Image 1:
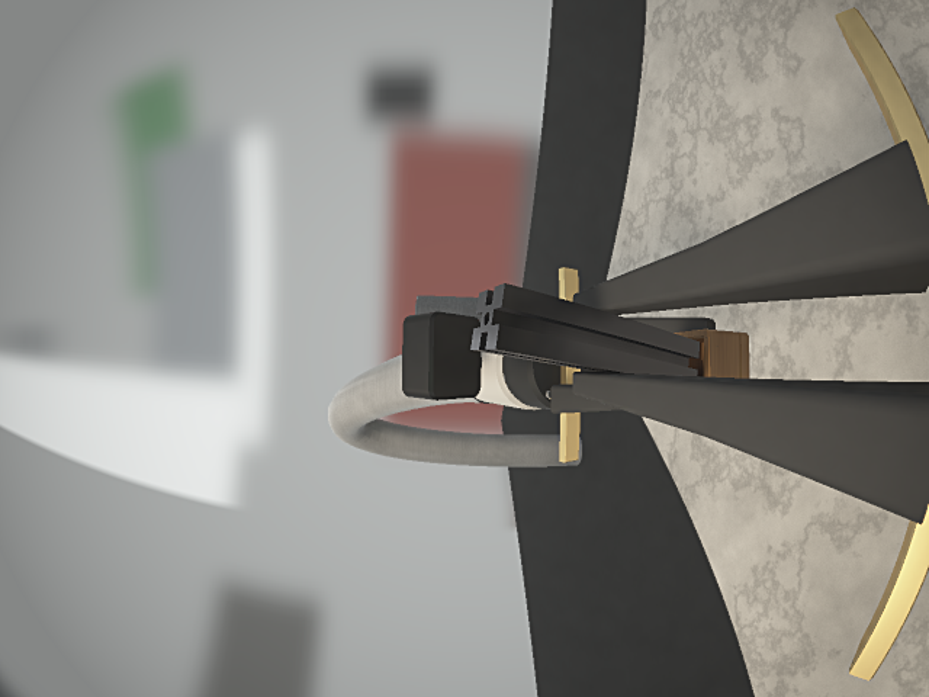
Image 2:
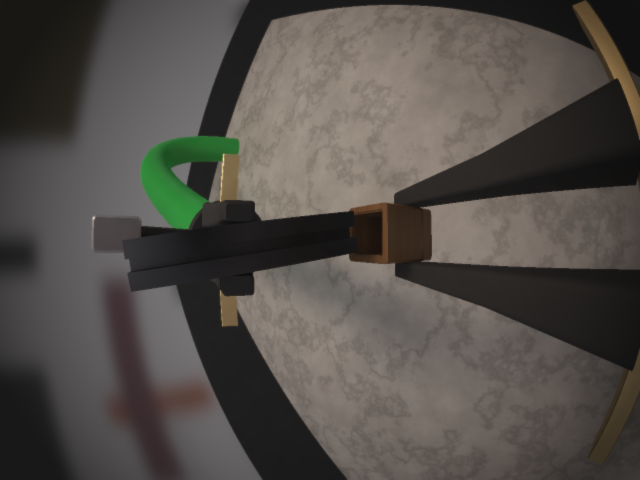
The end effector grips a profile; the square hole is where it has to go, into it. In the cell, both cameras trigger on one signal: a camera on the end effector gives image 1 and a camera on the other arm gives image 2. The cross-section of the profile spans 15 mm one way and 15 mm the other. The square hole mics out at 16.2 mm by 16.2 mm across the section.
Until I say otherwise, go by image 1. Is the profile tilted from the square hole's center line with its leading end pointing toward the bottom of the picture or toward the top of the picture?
down
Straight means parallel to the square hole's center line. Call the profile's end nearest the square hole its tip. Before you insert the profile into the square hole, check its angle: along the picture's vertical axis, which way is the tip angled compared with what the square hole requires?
Down
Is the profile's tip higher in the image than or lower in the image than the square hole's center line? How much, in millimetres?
lower, 0.8 mm
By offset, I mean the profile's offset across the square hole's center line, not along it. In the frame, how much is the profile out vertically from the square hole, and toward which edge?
0.8 mm, toward the bottom edge
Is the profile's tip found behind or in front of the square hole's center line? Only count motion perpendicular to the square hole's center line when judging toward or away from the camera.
in front
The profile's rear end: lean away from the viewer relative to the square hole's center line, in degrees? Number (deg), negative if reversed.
-6
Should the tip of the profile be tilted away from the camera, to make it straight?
No
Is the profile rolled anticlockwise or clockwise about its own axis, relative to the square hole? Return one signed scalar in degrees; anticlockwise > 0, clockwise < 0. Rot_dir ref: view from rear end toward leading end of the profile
-2
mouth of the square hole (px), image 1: x=686, y=361
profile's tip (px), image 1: x=681, y=363
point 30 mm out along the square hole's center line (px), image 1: x=628, y=361
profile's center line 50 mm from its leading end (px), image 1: x=574, y=337
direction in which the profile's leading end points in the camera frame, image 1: [0.93, 0.16, 0.34]
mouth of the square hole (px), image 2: x=366, y=233
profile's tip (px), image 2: x=345, y=231
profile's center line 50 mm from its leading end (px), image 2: x=209, y=251
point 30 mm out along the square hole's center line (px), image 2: x=296, y=232
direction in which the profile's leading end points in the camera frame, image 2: [0.89, -0.14, 0.43]
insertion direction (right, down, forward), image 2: [0.85, 0.01, 0.52]
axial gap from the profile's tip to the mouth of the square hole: 7.4 mm
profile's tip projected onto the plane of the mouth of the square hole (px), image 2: x=359, y=232
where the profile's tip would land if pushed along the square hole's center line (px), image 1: x=694, y=363
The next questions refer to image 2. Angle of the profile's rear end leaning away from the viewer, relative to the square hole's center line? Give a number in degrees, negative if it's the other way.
6
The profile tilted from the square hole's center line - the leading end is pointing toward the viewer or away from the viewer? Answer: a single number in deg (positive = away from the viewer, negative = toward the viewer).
-6
